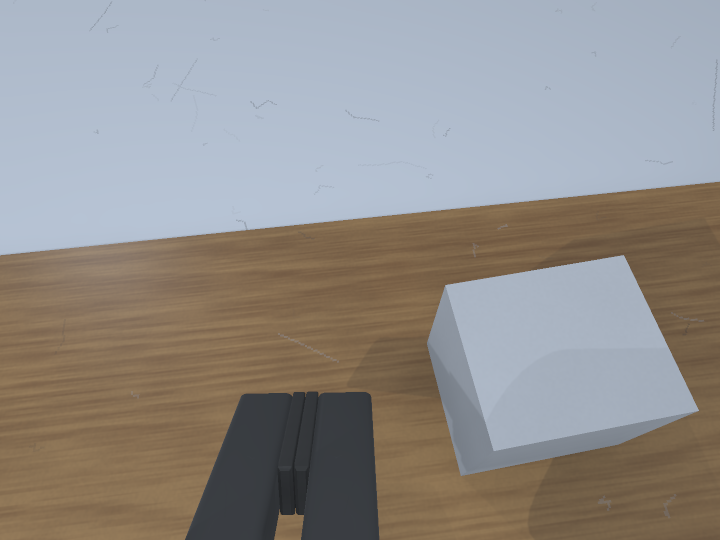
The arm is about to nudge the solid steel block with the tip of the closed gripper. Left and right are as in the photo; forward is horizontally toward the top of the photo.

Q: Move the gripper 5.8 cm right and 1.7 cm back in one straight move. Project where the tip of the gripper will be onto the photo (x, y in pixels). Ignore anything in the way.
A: (628, 506)

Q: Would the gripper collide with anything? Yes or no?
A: Yes
